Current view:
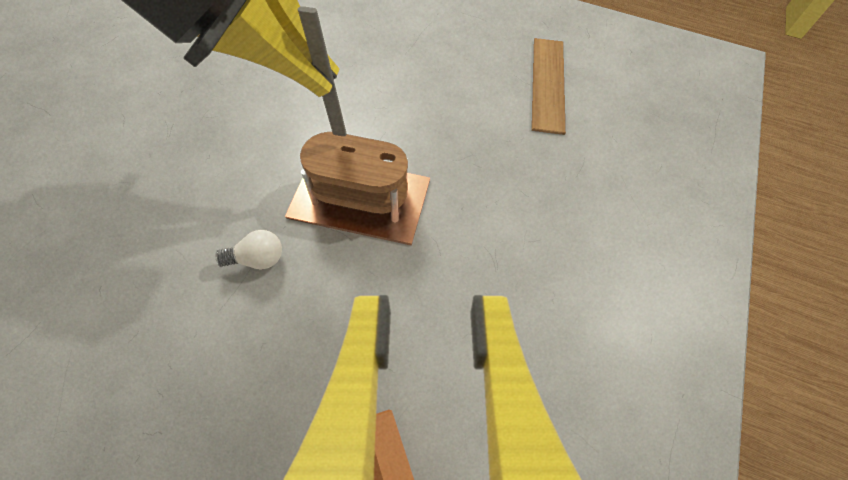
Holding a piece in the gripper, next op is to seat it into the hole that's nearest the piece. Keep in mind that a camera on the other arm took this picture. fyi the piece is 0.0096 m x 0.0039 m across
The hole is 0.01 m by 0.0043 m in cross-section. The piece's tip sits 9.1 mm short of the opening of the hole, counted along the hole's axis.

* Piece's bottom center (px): [339, 133]
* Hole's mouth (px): [348, 149]
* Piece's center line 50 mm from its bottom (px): [323, 71]
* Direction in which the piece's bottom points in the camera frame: [0.01, 0.49, 0.87]
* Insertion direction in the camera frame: [-0.03, 0.51, 0.86]
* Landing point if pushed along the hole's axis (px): [341, 143]
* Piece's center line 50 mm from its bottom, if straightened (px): [327, 69]
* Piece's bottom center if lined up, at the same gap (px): [346, 139]
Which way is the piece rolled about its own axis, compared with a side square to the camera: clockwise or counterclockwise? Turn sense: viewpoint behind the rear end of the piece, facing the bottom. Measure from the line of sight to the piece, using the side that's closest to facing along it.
Clockwise
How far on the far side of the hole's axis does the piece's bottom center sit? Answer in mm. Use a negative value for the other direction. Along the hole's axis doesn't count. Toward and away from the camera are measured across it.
+6.0
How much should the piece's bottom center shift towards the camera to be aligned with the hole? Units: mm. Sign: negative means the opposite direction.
+6.0
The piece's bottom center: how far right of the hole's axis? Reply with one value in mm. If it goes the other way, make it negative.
-3.4
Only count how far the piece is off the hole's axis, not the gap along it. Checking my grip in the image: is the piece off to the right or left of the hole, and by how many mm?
Left, 3.4 mm
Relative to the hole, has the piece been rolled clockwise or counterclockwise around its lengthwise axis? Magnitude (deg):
0 degrees
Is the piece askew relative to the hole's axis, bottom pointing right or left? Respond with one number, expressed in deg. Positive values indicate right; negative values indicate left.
+3
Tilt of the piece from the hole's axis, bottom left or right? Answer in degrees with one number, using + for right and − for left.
+3
